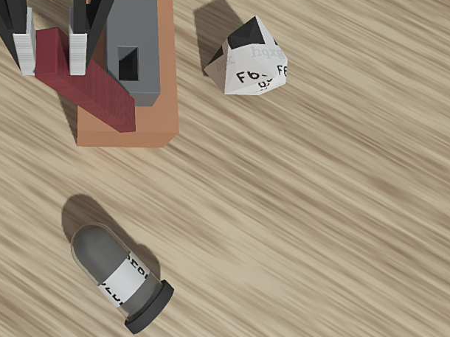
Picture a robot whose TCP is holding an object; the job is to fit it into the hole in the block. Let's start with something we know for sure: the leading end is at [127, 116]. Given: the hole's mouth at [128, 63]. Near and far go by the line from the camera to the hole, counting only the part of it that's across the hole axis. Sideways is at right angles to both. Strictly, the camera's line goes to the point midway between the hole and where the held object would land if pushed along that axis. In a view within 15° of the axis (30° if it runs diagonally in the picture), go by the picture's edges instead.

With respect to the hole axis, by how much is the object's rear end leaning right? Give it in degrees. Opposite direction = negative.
-20

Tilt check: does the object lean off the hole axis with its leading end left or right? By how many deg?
right, 20°

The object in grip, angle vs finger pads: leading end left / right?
right

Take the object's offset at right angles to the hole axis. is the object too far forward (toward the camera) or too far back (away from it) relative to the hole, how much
too far forward, 27 mm

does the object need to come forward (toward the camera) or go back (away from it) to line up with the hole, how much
back, 27 mm
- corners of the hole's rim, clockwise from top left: [118, 46], [137, 46], [138, 80], [118, 79]
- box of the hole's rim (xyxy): [118, 46, 138, 80]
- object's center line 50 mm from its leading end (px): [94, 90]
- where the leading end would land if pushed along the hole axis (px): [127, 116]
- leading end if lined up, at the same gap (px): [128, 62]
